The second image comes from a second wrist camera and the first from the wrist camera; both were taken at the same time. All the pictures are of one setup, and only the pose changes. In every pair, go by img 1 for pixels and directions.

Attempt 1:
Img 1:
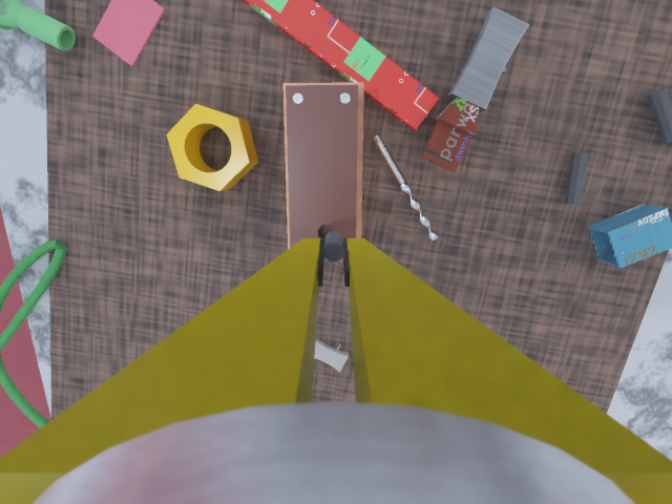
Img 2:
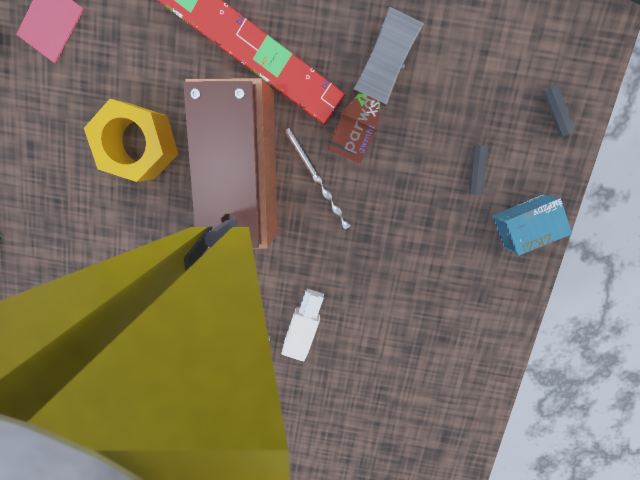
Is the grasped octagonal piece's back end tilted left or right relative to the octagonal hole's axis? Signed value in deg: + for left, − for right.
-3
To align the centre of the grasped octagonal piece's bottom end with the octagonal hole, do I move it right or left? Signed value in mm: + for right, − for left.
-4.1
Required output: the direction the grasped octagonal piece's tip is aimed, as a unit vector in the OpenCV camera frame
[0.00, -0.21, 0.98]

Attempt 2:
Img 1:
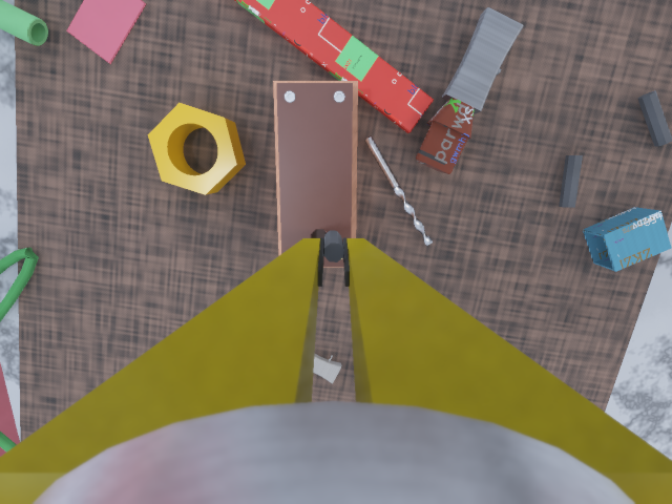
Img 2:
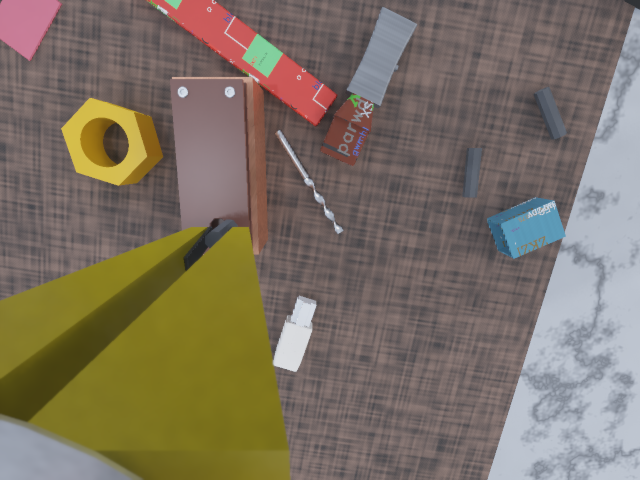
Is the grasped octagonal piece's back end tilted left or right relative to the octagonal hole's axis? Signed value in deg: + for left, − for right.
-1
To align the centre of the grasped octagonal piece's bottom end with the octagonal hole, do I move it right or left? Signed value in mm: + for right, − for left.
-5.9
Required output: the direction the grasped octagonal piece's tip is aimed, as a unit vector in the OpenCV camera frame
[-0.02, -0.23, 0.97]
